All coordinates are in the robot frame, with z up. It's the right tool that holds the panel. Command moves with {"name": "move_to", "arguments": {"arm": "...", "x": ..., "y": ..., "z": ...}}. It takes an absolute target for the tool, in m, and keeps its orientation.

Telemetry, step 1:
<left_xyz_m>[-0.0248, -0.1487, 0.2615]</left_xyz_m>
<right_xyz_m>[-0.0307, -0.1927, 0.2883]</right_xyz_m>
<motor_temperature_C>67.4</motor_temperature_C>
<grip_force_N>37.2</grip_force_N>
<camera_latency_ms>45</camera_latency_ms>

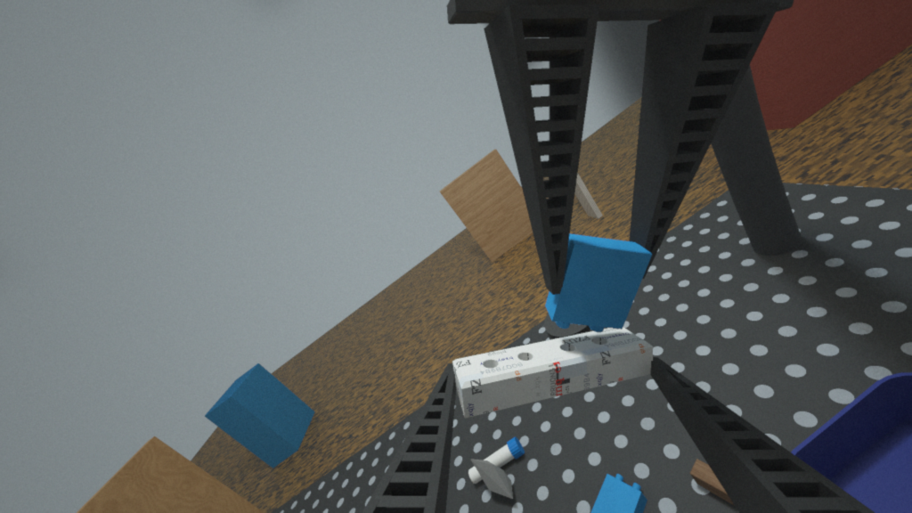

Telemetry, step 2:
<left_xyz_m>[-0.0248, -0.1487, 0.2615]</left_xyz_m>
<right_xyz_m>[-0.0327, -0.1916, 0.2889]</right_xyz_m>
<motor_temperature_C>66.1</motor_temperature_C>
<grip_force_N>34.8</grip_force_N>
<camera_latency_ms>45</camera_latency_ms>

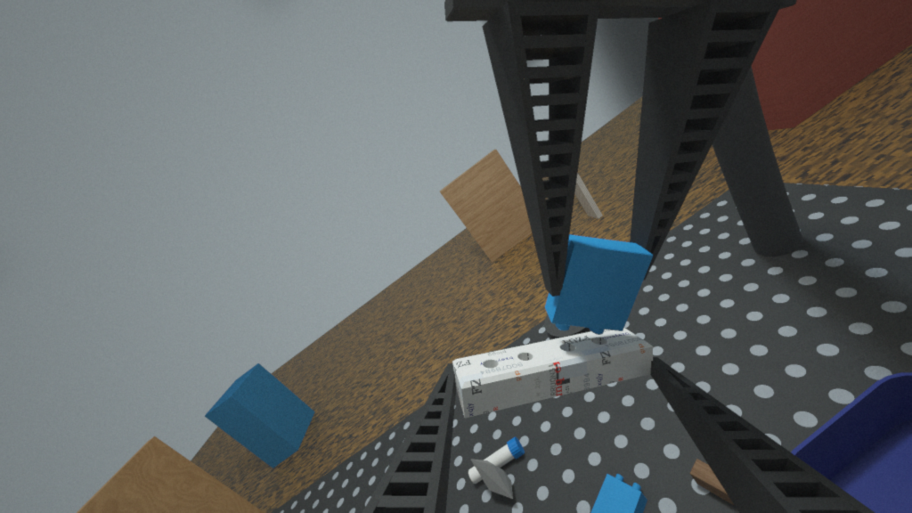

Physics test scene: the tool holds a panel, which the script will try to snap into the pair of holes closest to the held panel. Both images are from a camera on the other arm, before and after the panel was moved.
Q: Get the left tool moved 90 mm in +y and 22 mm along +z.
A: {"name": "move_to", "arguments": {"arm": "left", "x": -0.0248, "y": -0.0587, "z": 0.2835}}
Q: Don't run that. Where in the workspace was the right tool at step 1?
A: [-0.0307, -0.1927, 0.2883]
